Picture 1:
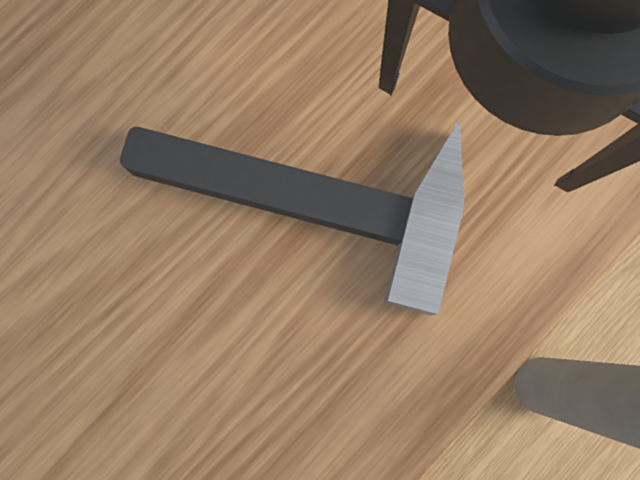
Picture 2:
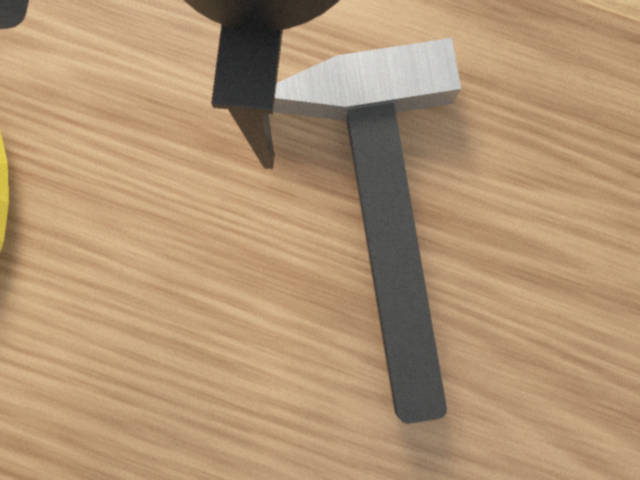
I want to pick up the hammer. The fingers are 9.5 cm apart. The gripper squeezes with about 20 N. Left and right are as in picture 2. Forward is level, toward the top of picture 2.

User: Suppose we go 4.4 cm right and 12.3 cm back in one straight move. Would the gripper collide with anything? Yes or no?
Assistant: No
